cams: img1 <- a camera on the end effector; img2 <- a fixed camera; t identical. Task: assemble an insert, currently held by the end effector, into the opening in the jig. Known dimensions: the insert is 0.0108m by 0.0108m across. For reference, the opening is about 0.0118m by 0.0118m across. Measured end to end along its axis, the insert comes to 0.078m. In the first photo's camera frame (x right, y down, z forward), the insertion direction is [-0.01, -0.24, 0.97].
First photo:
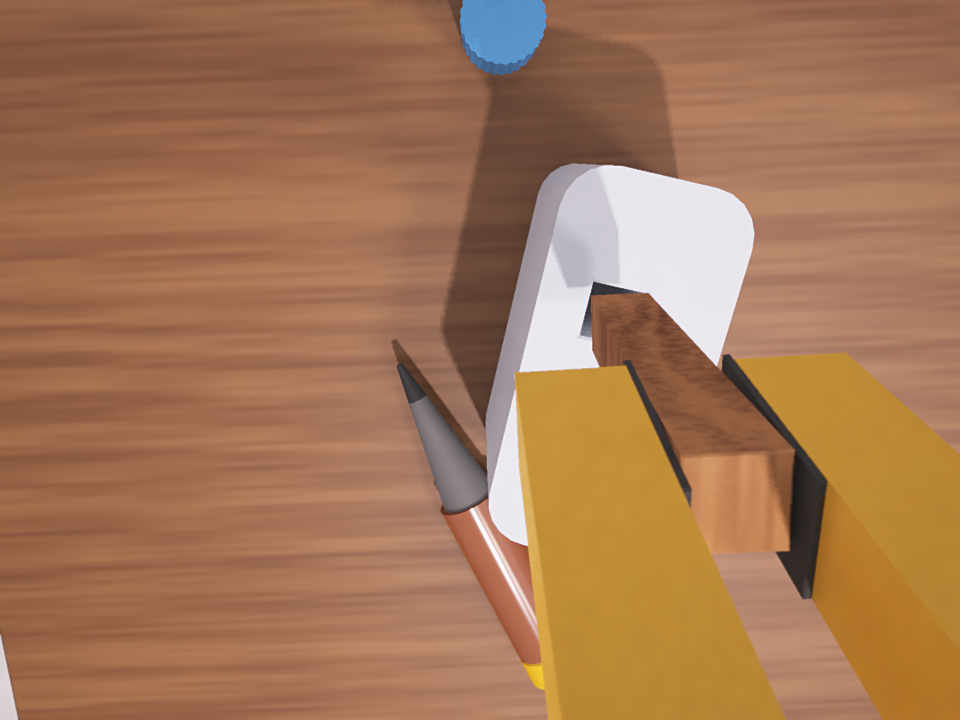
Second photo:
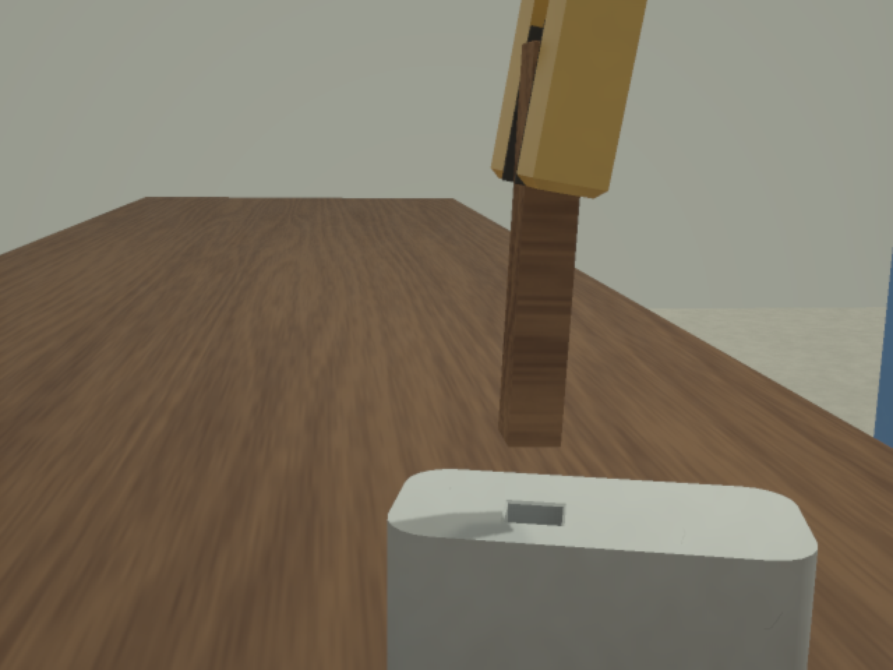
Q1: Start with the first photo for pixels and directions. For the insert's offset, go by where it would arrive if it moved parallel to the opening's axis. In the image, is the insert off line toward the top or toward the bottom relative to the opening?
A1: Toward the top
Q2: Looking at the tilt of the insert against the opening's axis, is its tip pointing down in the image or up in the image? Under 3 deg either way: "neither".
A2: neither
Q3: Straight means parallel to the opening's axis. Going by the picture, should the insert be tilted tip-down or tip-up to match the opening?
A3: tip-down
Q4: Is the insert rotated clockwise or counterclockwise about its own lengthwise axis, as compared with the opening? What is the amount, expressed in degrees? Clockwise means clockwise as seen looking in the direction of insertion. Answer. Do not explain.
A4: 16 deg counterclockwise
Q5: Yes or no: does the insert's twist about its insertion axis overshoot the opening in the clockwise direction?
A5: No
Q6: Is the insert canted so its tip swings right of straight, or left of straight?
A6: Right
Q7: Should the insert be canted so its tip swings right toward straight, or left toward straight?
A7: Left
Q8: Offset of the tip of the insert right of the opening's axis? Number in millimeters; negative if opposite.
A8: -1.7
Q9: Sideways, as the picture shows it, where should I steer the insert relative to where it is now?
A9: Further right
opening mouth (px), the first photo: (613, 315)
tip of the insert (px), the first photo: (619, 321)
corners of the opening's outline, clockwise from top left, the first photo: (593, 281), (648, 293), (633, 347), (579, 335)
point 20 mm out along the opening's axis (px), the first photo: (631, 335)
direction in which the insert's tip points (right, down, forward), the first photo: [0.02, -0.27, 0.96]
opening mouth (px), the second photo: (534, 512)
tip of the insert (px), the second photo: (528, 438)
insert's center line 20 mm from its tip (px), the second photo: (535, 343)
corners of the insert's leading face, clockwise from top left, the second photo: (497, 430), (548, 430), (560, 447), (507, 447)
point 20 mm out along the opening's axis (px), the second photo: (537, 420)
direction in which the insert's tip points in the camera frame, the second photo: [-0.05, 0.97, 0.22]
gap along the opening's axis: 16.6 mm
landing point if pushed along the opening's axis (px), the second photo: (526, 515)
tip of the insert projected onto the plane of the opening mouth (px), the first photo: (605, 306)
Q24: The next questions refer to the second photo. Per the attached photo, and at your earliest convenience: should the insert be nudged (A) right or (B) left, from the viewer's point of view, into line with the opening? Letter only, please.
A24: A
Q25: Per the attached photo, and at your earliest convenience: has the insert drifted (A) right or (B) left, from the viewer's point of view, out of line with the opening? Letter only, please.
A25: B
